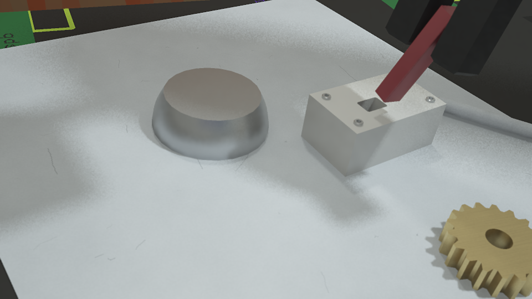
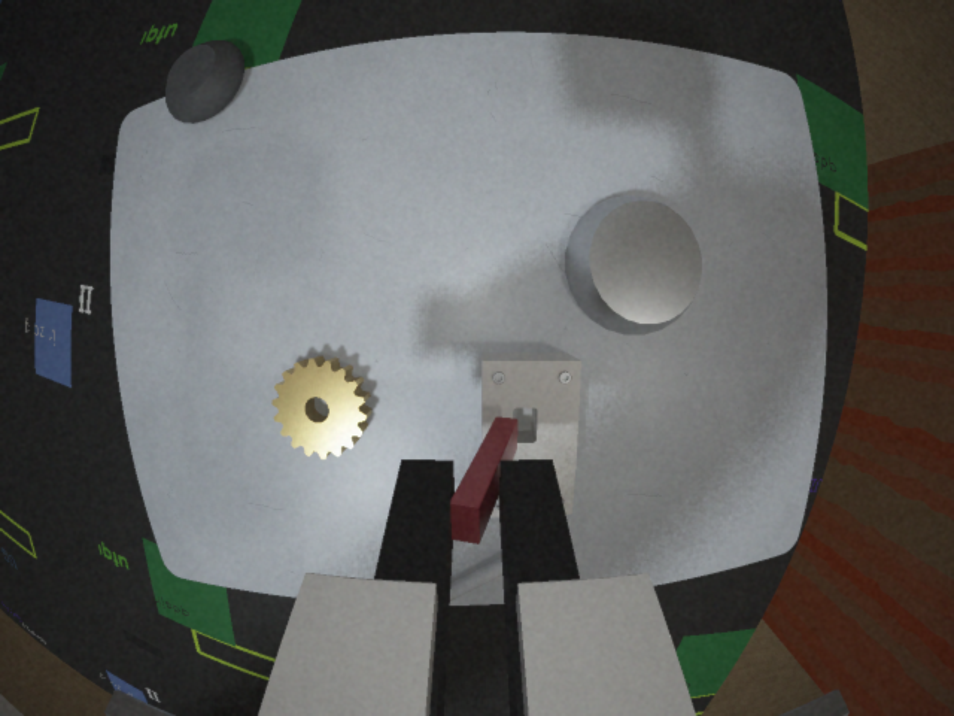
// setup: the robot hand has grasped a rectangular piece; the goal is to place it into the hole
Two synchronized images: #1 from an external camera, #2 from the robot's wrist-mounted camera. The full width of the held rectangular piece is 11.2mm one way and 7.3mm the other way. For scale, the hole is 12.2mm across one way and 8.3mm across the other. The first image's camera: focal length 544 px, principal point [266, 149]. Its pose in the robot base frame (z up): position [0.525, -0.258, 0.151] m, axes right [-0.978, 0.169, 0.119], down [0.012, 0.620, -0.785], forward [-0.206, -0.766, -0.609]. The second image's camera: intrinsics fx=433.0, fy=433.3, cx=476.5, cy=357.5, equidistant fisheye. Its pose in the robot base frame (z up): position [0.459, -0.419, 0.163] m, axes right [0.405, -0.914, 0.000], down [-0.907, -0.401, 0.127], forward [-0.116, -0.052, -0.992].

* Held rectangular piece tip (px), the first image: [387, 95]
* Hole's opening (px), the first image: [372, 104]
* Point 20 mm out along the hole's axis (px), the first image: [383, 65]
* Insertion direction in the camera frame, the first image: [-0.12, 0.78, 0.61]
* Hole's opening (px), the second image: [525, 425]
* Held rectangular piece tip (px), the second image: [506, 433]
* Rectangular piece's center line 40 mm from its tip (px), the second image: [470, 510]
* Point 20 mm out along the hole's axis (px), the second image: [532, 444]
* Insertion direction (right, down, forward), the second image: [0.00, -0.13, 0.99]
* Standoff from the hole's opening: 9 mm
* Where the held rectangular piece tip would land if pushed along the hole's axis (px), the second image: [504, 425]
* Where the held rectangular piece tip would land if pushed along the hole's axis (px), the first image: [382, 112]
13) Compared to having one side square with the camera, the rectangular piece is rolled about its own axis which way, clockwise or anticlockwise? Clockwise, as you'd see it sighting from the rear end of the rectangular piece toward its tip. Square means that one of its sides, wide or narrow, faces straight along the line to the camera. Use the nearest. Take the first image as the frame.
Clockwise
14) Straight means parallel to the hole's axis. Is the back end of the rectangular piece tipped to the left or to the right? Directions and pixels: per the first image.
right
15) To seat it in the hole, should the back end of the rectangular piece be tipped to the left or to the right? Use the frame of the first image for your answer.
left
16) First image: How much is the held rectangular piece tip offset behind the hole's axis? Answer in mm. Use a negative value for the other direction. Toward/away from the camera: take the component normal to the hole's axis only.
-4
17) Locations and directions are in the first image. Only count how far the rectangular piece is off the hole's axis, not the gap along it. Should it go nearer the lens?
No
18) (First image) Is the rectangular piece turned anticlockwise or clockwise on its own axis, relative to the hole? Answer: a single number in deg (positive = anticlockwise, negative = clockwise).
0
